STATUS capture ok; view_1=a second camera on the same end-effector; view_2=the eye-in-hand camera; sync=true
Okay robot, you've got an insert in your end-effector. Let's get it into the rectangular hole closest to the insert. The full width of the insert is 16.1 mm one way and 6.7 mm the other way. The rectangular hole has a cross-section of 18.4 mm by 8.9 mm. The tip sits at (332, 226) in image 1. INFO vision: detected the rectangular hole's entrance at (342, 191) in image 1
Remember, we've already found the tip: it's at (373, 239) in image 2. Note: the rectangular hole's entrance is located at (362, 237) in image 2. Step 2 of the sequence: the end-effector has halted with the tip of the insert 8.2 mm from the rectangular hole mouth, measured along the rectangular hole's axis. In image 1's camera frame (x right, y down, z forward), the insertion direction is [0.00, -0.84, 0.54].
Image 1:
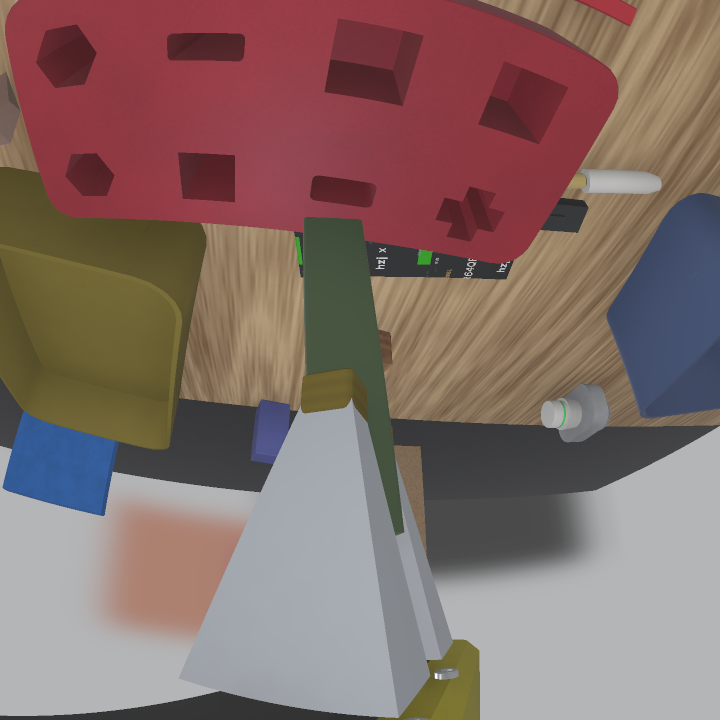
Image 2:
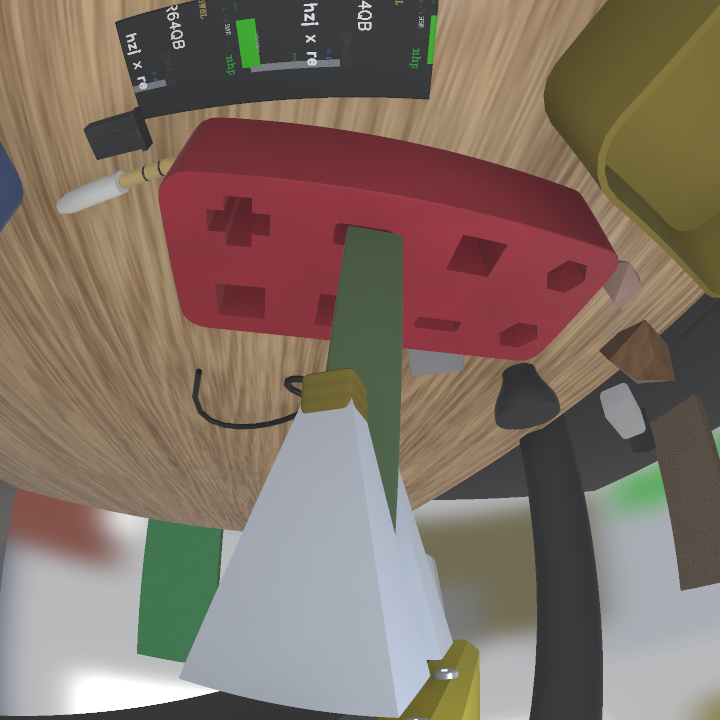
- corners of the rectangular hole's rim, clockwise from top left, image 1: (312, 174), (378, 184), (371, 208), (309, 199)
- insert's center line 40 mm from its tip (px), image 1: (341, 348)
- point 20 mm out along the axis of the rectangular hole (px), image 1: (341, 236)
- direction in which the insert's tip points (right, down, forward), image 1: [-0.08, -0.85, 0.51]
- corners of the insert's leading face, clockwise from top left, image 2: (347, 225), (403, 235), (398, 252), (344, 243)
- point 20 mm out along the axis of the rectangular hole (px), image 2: (363, 283)
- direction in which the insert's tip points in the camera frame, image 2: [0.08, -0.82, 0.57]
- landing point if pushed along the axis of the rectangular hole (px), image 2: (372, 221)
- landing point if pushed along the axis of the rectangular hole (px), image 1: (333, 209)

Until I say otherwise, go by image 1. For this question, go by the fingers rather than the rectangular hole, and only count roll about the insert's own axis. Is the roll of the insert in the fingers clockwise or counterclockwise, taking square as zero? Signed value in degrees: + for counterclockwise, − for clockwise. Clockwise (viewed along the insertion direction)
-27

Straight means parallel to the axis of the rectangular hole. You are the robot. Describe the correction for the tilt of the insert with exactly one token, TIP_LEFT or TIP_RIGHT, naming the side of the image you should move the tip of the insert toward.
TIP_RIGHT

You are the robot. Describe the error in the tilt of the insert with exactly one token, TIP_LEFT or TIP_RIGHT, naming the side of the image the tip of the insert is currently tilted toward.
TIP_LEFT

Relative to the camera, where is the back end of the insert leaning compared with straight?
Away from the camera

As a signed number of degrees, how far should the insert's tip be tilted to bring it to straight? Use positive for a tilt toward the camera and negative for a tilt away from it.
-2°

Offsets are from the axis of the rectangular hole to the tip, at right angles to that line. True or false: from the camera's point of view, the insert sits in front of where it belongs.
False

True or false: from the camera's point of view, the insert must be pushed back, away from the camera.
False

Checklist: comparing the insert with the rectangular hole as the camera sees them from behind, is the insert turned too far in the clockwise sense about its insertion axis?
No

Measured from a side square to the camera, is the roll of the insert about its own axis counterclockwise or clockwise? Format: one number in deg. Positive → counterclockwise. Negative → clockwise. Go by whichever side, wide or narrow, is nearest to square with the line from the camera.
-9
